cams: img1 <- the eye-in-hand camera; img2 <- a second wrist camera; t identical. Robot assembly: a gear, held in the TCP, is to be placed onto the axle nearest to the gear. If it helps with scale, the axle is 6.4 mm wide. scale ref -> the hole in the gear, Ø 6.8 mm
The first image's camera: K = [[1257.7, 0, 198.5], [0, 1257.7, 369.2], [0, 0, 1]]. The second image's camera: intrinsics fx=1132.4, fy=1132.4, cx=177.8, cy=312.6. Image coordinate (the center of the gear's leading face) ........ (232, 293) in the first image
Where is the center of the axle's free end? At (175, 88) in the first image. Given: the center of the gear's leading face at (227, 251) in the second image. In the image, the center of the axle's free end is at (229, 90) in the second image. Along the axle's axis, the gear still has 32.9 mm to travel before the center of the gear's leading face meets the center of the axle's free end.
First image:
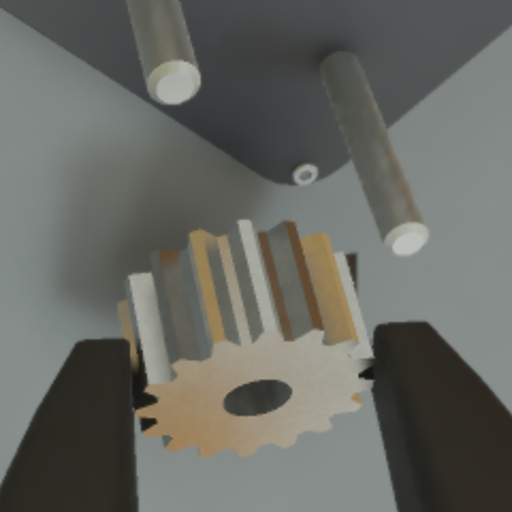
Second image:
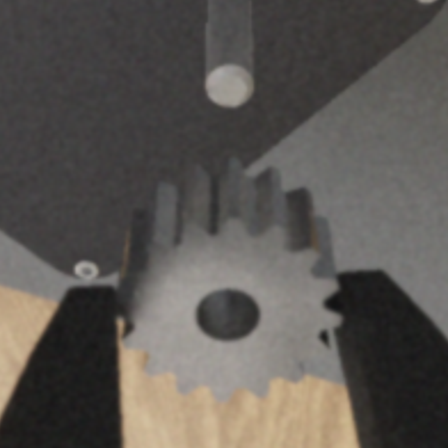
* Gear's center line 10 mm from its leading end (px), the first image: (252, 378)
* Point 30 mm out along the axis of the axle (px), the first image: (223, 275)
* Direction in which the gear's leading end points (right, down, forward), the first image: [-0.18, -0.84, 0.51]
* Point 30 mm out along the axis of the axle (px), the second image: (230, 232)
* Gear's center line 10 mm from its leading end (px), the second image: (227, 302)
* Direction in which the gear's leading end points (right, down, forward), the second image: [0.03, -0.58, 0.81]
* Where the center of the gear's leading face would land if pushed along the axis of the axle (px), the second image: (227, 92)
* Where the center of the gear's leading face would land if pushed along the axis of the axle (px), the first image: (178, 85)
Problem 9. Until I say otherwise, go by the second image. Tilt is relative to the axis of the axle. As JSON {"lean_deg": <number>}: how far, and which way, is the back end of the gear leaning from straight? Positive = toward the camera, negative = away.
{"lean_deg": 7.3}
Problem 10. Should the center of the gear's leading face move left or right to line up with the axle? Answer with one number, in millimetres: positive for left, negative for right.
0
